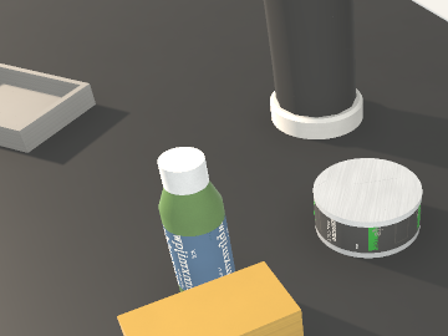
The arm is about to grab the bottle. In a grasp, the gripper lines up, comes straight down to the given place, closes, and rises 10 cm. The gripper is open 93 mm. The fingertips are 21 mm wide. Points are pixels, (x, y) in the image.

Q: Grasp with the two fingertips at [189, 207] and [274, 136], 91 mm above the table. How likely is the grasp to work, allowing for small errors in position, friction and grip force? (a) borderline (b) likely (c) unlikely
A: c
